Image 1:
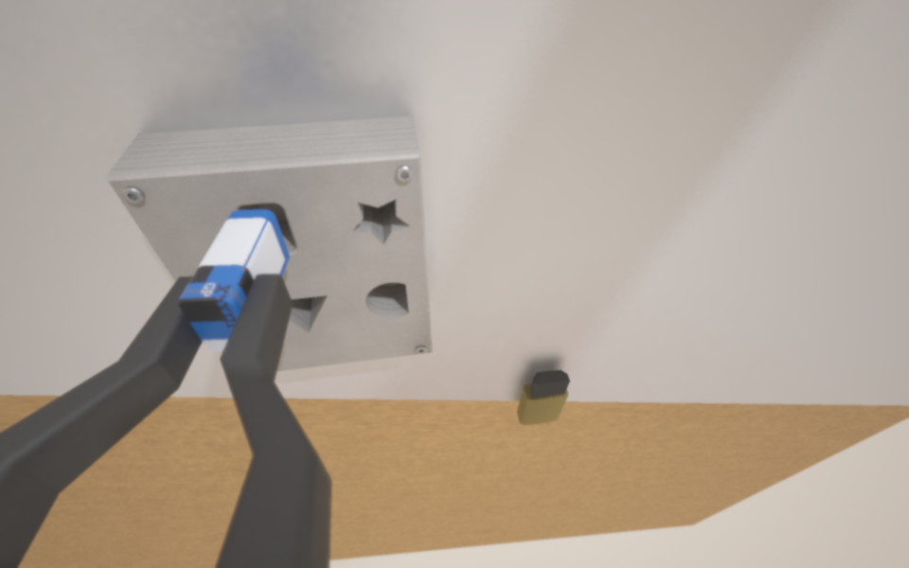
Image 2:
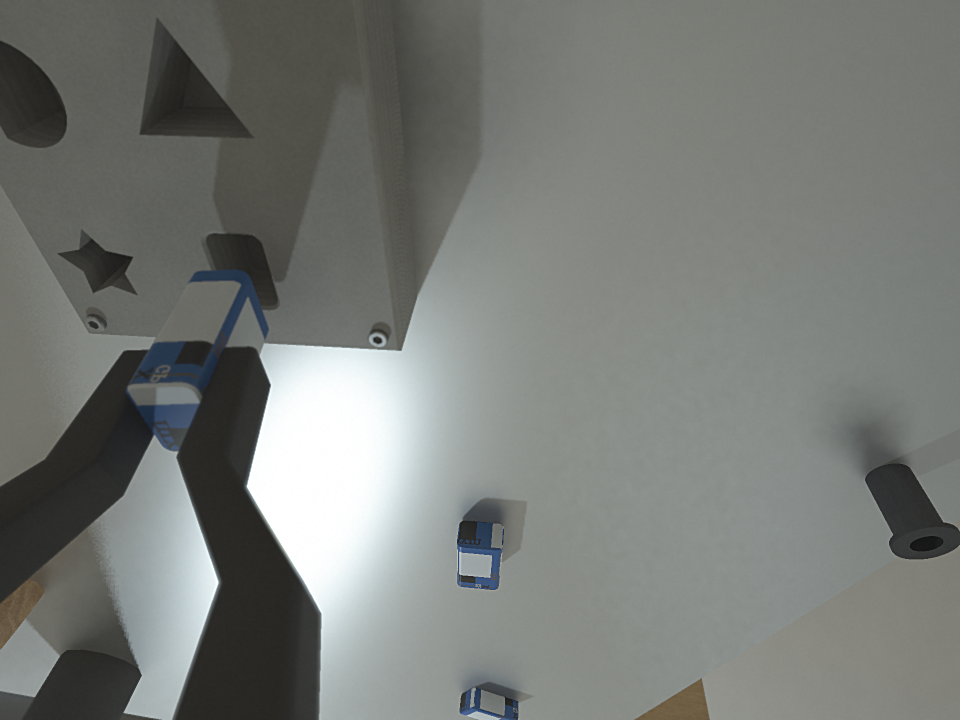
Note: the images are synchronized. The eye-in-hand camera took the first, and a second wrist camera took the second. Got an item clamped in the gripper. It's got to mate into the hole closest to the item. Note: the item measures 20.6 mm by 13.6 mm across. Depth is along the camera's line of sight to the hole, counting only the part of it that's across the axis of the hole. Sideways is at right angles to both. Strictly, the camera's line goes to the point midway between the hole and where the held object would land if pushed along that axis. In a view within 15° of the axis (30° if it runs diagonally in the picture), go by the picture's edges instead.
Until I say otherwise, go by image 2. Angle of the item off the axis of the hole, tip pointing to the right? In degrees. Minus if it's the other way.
-7
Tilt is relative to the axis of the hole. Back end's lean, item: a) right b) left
a
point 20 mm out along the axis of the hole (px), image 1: [258, 273]
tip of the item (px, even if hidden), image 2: [232, 303]
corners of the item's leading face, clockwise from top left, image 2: [192, 271], [246, 269], [269, 332], [220, 333]
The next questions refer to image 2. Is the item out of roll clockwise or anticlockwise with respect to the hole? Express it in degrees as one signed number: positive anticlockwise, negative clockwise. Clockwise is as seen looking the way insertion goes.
1
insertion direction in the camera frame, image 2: [0.08, -0.66, 0.75]
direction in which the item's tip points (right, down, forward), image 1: [-0.03, -0.69, 0.72]
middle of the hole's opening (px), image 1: [268, 231]
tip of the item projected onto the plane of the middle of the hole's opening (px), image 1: [265, 221]
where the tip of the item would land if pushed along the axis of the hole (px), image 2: [245, 286]
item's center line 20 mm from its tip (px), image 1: [241, 279]
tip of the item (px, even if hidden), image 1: [261, 236]
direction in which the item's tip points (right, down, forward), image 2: [-0.03, -0.69, 0.72]
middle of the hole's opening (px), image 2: [242, 273]
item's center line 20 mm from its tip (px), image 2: [206, 359]
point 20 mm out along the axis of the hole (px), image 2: [206, 321]
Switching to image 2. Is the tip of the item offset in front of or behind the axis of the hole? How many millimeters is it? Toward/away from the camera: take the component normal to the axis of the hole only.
3 mm behind
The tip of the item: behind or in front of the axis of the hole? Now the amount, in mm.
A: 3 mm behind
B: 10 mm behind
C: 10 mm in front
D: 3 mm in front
A
